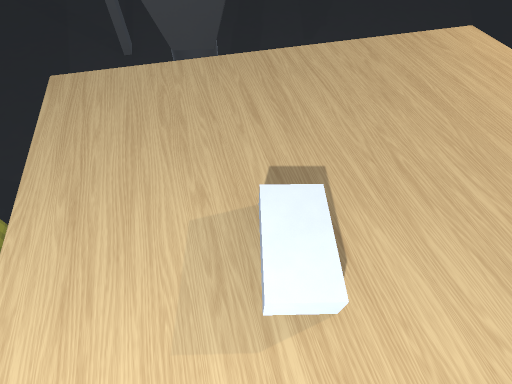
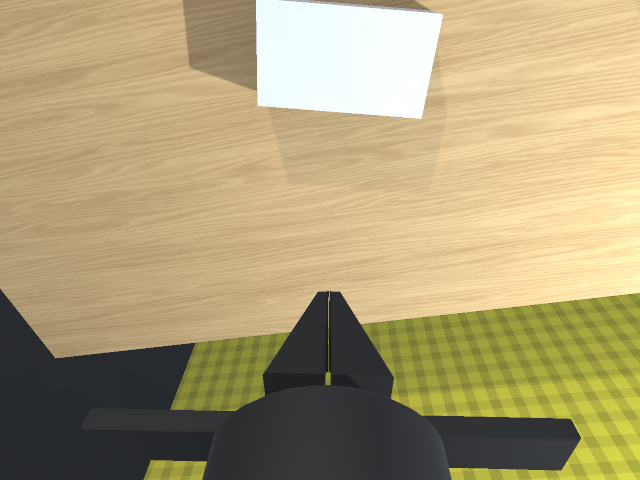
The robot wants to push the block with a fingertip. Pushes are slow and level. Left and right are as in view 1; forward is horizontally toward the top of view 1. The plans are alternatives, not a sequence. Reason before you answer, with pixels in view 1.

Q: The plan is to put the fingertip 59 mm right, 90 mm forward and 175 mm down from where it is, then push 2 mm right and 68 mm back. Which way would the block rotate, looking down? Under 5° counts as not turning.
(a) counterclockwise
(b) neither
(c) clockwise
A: Center of mass: (295, 244)
Path: (285, 171) to (291, 226)
Looking along the push, its line passes 1 mm left of the center of mass.
That leaves almost no lever to turn it.
Answer: b

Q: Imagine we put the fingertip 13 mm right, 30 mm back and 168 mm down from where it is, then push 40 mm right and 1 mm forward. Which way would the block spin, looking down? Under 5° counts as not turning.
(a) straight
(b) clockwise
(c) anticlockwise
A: Center of mass: (295, 244)
Path: (237, 278) to (287, 277)
Looking along the push, its line passes 27 mm right of the center of mass.
Pushing on the right turns it counterclockwise.
Answer: c

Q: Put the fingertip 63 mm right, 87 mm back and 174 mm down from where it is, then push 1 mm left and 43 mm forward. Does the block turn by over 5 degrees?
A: Center of mass: (295, 244)
Path: (306, 362) to (299, 299)
The line of the push goes through the center of mass.
That leaves almost no lever to turn it.
Answer: No.

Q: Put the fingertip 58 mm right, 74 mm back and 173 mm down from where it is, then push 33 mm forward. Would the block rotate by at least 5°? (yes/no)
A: Center of mass: (295, 244)
Path: (297, 341) to (294, 295)
Looking along the push, its line passes 3 mm left of the center of mass.
That leaves almost no lever to turn it.
Answer: no

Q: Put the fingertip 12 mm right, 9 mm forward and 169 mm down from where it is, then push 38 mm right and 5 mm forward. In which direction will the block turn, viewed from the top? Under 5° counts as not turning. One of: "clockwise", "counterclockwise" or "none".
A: Center of mass: (295, 244)
Path: (238, 235) to (281, 231)
Looking along the push, its line passes 16 mm left of the center of mass.
Pushing on the left turns it clockwise.
Answer: clockwise

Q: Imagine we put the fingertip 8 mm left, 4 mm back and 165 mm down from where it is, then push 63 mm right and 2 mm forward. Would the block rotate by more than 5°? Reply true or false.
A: Center of mass: (295, 244)
Path: (213, 246) to (288, 245)
Looking along the push, its line passes 1 mm right of the center of mass.
That leaves almost no lever to turn it.
Answer: false
